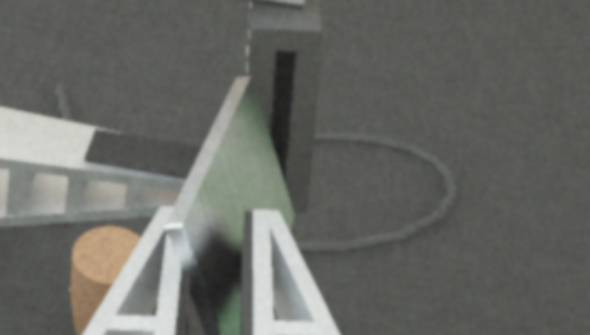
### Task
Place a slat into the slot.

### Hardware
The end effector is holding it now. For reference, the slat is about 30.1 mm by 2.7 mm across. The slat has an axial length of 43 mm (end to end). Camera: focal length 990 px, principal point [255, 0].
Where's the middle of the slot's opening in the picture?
[280, 125]

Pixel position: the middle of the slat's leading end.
[266, 147]

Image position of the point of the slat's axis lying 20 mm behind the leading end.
[241, 214]

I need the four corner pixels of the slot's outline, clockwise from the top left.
[276, 52], [296, 53], [285, 193], [266, 192]

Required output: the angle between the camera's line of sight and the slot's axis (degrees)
32

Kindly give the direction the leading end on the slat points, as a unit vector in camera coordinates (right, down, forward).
[0.22, -0.42, 0.88]

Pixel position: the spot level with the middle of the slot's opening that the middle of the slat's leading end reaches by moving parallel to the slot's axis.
[265, 125]

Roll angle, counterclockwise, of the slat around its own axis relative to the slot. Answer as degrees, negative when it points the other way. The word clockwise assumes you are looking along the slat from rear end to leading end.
19

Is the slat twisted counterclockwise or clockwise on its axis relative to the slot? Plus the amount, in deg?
19° counterclockwise

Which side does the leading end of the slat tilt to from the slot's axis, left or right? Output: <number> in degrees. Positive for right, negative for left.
13

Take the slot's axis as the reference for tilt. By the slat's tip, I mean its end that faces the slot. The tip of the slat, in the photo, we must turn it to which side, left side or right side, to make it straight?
left

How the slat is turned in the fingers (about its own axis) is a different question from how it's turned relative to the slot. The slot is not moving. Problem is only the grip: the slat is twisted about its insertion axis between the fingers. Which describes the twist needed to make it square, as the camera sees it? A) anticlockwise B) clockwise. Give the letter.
B

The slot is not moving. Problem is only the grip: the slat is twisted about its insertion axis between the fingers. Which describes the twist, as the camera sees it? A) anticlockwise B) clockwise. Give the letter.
A
